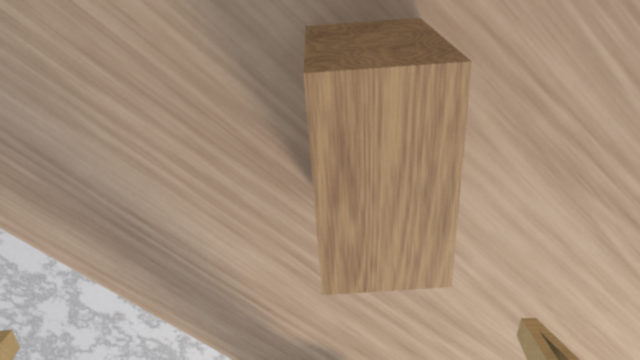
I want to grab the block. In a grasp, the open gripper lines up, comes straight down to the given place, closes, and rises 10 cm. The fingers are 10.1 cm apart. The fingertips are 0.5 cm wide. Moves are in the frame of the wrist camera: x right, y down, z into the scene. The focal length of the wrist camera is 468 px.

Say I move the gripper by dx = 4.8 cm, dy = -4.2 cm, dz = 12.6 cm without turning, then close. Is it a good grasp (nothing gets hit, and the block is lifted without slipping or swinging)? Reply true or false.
true
